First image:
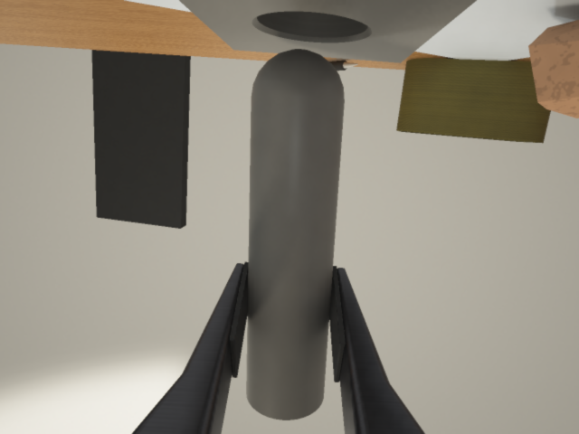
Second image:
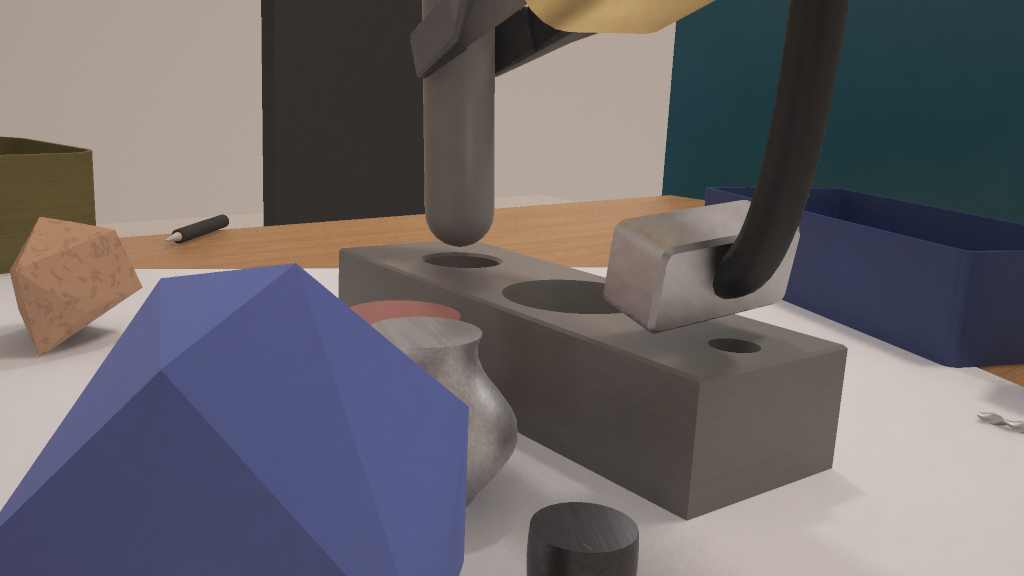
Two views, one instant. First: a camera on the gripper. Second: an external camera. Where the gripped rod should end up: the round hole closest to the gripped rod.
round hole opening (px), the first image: (311, 29)
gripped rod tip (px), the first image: (299, 50)
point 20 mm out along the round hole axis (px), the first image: (304, 103)
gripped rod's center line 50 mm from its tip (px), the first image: (292, 212)
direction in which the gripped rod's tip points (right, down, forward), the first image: [0.04, -0.97, -0.23]
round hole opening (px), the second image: (462, 259)
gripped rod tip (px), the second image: (459, 245)
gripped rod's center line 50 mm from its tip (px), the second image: (459, 124)
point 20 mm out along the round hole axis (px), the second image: (464, 211)
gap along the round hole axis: 4.7 mm
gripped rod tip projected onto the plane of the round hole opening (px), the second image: (459, 256)
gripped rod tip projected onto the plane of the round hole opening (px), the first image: (301, 34)

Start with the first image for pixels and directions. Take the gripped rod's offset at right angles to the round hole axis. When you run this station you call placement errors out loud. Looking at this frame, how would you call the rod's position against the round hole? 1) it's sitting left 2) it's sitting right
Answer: 1

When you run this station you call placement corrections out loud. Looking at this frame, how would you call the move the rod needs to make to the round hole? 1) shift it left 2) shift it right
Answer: 2

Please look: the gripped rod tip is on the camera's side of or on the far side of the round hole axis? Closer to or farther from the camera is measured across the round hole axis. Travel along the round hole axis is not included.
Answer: far side

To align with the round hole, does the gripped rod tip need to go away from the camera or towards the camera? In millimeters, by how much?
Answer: towards, 6.9 mm

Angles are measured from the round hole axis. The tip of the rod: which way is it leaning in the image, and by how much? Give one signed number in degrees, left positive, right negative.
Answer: 3°

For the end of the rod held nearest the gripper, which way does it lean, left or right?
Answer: right

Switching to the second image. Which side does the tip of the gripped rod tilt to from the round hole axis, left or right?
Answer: right
